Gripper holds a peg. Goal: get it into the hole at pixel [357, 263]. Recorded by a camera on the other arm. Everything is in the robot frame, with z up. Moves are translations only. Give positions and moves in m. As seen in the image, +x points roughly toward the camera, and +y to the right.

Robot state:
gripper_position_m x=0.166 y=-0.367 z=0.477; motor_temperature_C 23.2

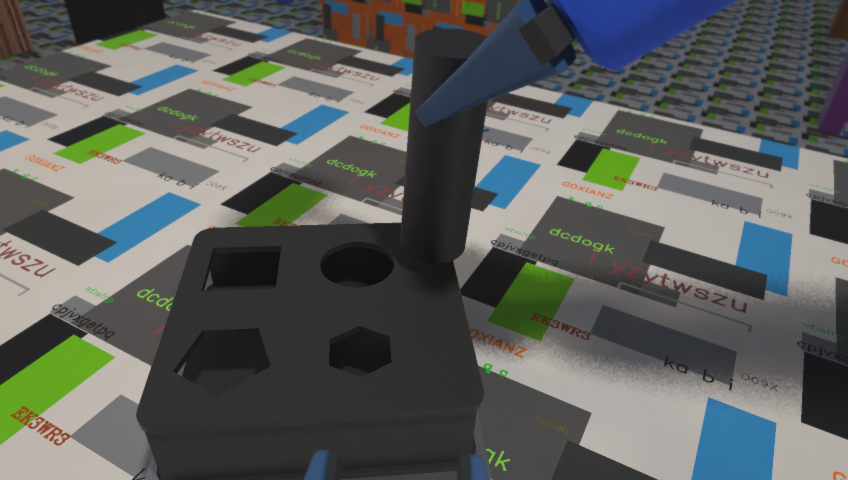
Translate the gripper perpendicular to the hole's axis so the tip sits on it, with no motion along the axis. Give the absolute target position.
x=0.167 y=-0.402 z=0.477
